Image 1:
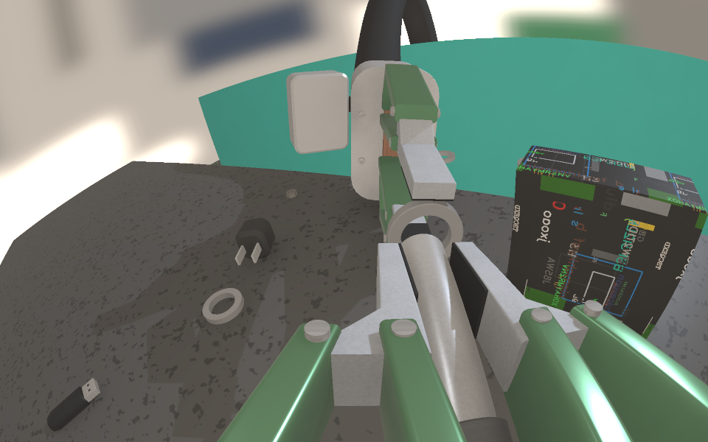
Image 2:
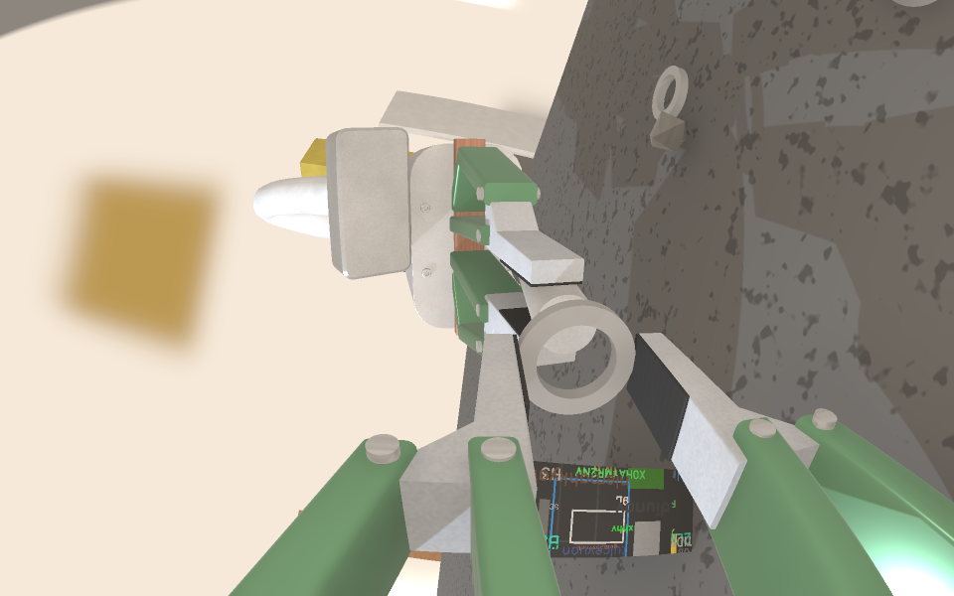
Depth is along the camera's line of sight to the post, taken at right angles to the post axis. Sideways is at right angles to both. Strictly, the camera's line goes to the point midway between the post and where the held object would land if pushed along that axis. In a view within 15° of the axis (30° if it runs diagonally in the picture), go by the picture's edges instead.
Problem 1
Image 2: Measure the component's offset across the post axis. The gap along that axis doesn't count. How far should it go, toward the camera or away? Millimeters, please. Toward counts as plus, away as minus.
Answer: +4 mm

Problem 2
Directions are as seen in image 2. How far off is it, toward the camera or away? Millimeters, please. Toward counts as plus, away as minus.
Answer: -4 mm

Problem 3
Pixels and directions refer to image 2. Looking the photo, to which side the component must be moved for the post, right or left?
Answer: Right

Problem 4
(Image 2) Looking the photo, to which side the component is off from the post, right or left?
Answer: Left

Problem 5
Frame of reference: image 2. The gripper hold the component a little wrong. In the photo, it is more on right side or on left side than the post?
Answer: Left side
